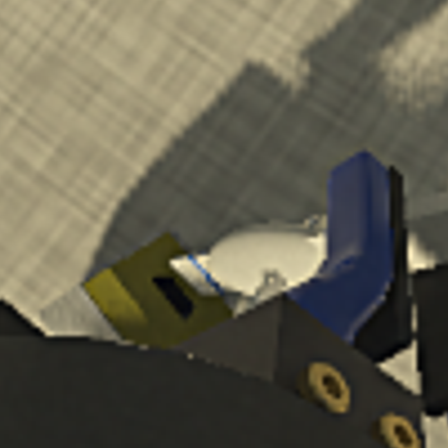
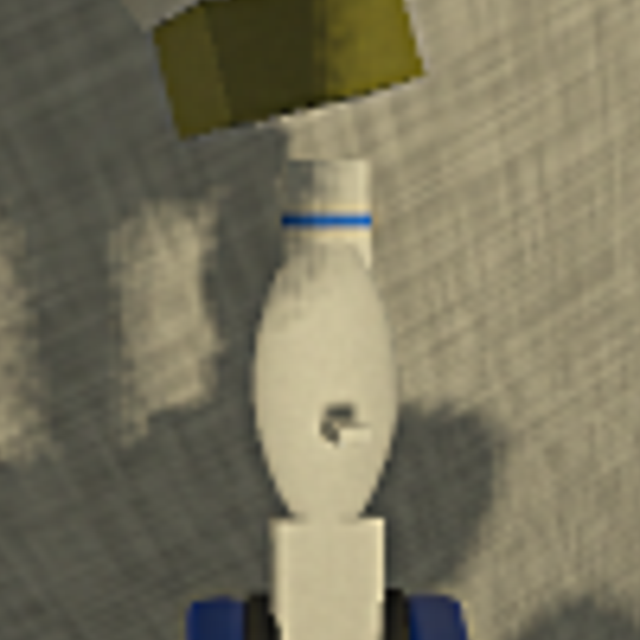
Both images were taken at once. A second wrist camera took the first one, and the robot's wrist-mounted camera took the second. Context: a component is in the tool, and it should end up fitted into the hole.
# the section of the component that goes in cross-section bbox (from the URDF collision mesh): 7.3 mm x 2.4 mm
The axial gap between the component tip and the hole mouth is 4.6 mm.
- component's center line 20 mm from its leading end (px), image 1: (279, 260)
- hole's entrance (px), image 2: (300, 109)
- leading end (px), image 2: (324, 160)
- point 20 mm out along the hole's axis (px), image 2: (360, 338)
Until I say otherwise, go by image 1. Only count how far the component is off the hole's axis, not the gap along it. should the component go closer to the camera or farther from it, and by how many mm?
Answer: closer to the camera, 1.5 mm
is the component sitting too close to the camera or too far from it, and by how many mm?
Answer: too far from the camera, 1.5 mm
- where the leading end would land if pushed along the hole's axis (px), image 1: (175, 281)
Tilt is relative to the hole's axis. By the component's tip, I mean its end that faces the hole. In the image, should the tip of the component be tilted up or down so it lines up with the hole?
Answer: down
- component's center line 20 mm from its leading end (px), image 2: (326, 394)
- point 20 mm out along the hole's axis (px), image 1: (240, 255)
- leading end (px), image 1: (189, 272)
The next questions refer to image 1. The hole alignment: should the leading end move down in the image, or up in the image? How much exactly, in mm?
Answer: down, 1.7 mm
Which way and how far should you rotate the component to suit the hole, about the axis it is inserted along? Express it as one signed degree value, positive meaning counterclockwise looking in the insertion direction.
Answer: -14.4°
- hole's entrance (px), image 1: (175, 295)
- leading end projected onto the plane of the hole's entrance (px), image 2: (310, 108)
